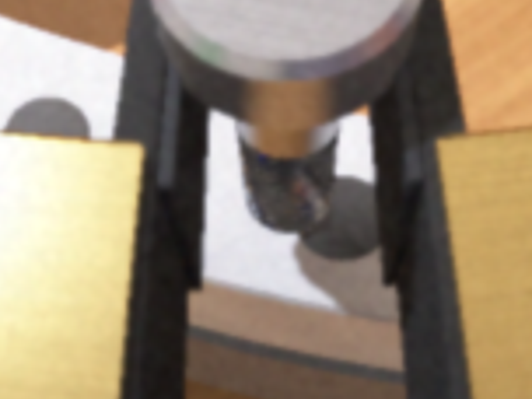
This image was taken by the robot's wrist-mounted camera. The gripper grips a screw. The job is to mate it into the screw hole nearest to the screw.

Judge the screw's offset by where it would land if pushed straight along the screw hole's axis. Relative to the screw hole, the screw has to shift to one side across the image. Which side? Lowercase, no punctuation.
right
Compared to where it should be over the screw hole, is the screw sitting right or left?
left
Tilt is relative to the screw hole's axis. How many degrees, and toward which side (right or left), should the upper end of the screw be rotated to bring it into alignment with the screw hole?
2° to the right
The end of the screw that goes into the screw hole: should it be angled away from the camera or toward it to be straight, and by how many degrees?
Away from the camera, 2°
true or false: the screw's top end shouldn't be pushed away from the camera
true
